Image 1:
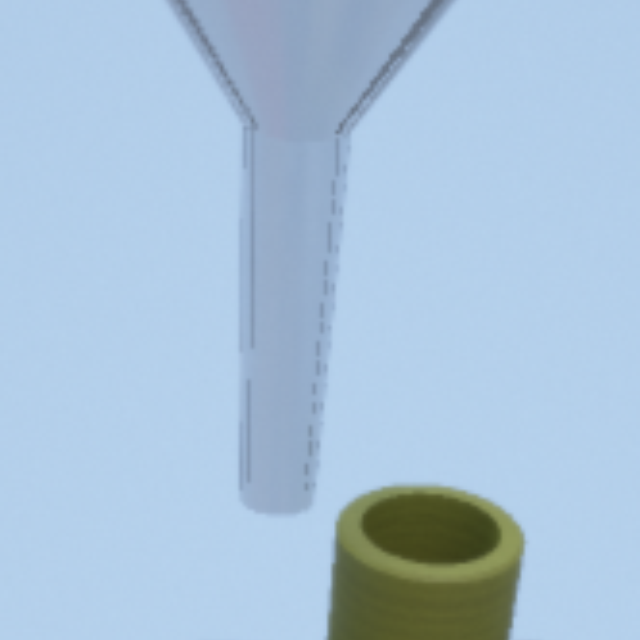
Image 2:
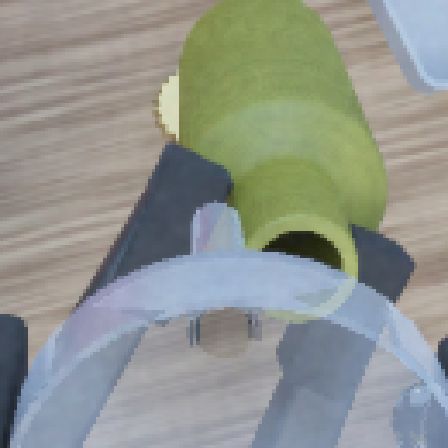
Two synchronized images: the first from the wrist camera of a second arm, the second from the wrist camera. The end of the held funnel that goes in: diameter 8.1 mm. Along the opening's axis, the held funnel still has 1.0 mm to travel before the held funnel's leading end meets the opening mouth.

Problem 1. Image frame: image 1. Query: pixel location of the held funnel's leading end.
[276, 497]
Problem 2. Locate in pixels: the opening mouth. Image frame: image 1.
[431, 527]
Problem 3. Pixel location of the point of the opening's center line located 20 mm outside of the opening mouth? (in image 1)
[457, 306]
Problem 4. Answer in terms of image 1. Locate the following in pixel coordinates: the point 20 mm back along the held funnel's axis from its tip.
[288, 273]
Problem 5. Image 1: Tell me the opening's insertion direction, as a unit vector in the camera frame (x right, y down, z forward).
[-0.08, 0.83, 0.55]
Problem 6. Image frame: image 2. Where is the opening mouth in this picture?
[298, 271]
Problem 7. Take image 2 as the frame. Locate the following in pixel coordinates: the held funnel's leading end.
[216, 225]
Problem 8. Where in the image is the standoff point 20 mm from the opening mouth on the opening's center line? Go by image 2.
[312, 338]
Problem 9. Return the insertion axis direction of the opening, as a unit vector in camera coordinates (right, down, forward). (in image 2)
[0.03, -0.42, 0.91]
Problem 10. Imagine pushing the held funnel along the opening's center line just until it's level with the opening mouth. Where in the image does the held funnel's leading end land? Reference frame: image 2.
[216, 222]
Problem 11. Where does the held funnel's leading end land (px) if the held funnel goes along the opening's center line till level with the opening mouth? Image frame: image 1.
[276, 507]
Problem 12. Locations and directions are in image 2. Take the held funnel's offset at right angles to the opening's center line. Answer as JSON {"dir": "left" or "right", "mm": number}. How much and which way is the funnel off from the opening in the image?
{"dir": "left", "mm": 10.0}
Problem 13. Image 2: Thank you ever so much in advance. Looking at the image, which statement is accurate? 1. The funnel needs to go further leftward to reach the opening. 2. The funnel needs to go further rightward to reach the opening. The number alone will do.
2
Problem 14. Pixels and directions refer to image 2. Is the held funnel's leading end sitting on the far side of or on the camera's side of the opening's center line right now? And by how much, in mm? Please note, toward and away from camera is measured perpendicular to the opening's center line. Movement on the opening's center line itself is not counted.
8.7 mm to the camera's side
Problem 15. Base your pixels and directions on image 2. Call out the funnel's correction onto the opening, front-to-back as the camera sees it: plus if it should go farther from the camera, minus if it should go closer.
+8.7 mm
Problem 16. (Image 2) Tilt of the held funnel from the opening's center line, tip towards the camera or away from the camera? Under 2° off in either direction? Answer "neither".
neither
